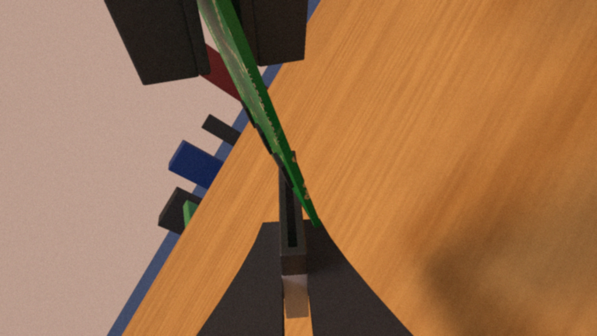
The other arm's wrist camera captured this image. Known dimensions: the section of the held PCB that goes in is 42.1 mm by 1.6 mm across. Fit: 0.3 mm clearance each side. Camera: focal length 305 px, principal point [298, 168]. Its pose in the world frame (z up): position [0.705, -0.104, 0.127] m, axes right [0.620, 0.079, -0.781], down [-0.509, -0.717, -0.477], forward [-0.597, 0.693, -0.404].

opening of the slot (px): [289, 190]
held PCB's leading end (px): [285, 173]
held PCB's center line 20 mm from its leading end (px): [260, 118]
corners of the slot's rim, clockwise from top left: [283, 153], [290, 152], [297, 246], [288, 247]
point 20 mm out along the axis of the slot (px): [285, 125]
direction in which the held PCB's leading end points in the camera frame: [0.27, 0.68, 0.68]
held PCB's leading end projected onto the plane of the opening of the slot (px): [286, 185]
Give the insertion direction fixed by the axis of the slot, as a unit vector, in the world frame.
[-0.73, -0.23, -0.65]
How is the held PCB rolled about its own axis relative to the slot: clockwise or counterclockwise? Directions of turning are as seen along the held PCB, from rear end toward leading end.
counterclockwise
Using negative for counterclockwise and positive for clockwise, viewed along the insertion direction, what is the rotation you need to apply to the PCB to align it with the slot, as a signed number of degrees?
+18.4°
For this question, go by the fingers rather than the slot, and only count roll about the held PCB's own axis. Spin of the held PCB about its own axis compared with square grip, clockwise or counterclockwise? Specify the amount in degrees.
0.9° counterclockwise
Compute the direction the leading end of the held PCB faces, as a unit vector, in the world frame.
[-0.58, 0.01, -0.81]
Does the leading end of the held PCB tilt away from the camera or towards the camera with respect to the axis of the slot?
away
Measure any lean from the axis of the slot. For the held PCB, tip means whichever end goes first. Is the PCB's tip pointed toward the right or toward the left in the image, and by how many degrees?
Toward the right, 14.7°
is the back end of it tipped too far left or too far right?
left
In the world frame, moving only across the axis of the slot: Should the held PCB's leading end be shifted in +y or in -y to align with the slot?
-y
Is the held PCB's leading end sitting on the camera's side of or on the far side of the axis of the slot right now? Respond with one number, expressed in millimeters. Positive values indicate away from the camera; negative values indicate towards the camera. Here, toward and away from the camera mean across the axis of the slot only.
2.5
